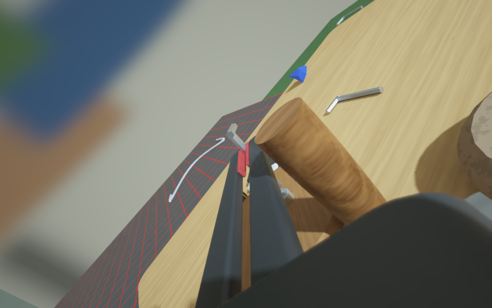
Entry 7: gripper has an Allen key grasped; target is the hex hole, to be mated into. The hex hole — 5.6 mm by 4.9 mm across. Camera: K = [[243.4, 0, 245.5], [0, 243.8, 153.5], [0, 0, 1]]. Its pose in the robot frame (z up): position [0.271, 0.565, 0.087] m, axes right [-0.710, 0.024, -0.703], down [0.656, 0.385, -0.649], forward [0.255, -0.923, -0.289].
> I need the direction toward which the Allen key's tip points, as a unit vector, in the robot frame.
[0.05, 0.08, -1.00]
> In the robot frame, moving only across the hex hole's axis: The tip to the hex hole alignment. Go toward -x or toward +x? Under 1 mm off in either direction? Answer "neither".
+x
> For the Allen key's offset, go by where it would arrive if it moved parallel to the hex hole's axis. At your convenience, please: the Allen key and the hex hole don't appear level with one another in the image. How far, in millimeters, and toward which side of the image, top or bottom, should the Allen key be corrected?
Toward the bottom, 3.5 mm
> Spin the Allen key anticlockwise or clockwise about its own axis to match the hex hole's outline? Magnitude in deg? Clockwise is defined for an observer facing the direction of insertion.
Hard to tell from this view: somewhere between 51° clockwise and 9° anticlockwise. A closer look or another angle would help.
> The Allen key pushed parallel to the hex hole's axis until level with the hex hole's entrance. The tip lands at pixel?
(284, 190)
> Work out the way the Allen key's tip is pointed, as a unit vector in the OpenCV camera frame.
[0.66, 0.71, 0.22]
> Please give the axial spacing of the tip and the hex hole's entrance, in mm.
3.9
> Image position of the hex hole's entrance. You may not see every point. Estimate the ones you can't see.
(280, 195)
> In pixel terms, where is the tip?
(279, 186)
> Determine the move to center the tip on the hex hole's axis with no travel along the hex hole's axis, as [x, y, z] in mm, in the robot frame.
[3.2, 1.5, 0.0]
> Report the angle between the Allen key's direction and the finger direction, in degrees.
97
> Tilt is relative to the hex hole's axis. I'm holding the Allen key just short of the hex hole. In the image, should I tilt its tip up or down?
Up
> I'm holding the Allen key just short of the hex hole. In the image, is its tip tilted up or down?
Down
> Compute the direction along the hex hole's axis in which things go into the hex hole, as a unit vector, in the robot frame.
[0.00, 0.00, -1.00]
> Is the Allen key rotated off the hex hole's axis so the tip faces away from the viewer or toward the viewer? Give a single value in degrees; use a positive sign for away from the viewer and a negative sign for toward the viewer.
-4
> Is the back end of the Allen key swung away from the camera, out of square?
Yes
